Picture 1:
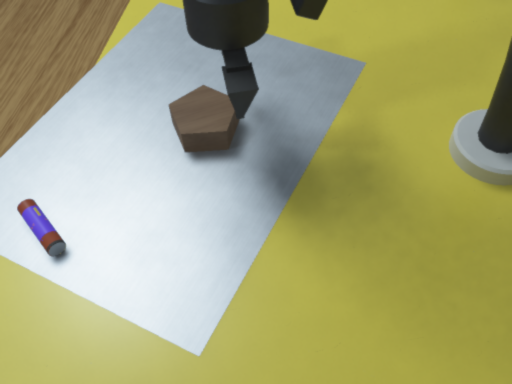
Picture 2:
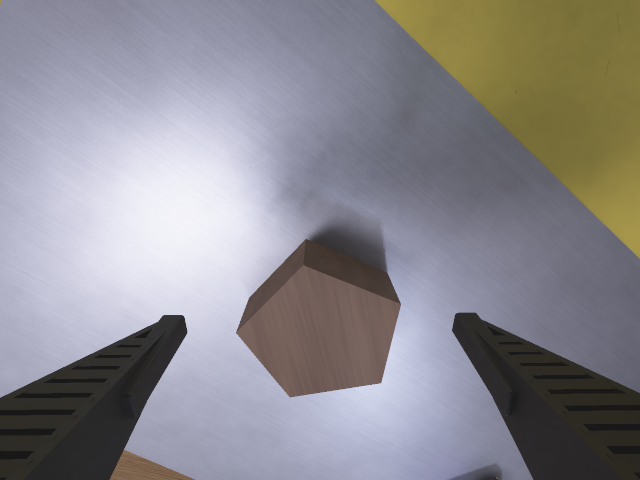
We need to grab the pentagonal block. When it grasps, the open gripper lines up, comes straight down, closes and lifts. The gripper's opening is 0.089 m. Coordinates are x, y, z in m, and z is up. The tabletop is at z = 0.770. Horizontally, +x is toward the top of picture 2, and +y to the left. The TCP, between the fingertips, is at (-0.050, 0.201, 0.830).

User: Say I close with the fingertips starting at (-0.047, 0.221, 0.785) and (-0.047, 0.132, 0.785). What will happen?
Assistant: A finger catches its edge, and pushes it aside.
